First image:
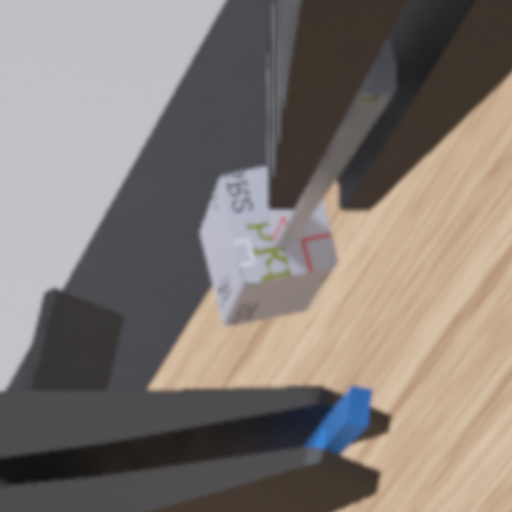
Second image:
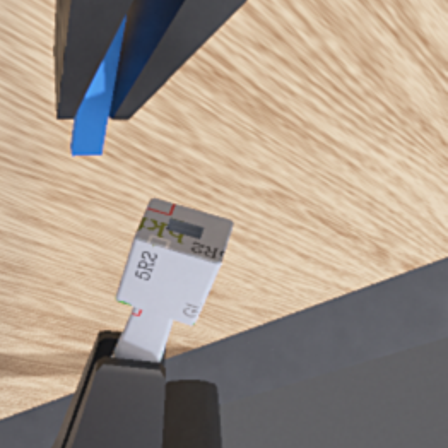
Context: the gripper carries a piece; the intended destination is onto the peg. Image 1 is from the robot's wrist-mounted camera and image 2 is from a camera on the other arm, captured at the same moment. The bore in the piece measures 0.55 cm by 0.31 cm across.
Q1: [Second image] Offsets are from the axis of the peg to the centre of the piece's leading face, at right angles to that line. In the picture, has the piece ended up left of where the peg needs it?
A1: No
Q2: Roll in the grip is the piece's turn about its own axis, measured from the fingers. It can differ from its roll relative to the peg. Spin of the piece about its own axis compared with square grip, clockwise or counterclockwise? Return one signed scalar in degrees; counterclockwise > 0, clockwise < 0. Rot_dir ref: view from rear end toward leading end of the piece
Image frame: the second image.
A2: 14
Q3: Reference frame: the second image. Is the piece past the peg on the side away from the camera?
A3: No
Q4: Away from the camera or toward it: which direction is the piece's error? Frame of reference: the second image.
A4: Toward the camera.
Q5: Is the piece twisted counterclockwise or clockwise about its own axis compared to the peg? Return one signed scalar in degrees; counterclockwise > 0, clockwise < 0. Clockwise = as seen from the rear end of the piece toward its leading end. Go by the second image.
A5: 24
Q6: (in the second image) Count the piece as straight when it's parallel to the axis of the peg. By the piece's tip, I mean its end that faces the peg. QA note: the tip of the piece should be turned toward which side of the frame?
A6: Left
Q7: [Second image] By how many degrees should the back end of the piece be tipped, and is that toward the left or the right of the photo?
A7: 3°, toward the right.
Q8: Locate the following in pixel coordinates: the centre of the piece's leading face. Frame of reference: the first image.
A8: (253, 270)
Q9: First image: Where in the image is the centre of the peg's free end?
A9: (359, 405)
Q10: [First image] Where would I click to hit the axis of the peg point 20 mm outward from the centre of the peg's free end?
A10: (411, 345)
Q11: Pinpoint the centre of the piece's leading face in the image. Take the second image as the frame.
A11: (185, 228)
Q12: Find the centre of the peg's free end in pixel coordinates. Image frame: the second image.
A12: (85, 150)
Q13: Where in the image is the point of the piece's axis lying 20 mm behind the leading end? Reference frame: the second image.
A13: (153, 312)
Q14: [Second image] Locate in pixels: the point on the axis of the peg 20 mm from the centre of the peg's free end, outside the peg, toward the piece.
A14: (72, 237)
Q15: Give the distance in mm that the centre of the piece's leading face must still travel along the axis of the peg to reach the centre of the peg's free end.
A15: 3.0 mm
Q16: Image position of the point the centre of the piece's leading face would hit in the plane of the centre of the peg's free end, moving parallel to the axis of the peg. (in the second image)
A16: (189, 213)
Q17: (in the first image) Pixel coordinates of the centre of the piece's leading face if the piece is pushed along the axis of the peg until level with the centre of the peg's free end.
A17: (249, 280)
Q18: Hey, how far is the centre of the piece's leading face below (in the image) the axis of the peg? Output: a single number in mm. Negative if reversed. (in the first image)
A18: -17.3
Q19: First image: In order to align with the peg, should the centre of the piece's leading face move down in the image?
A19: yes
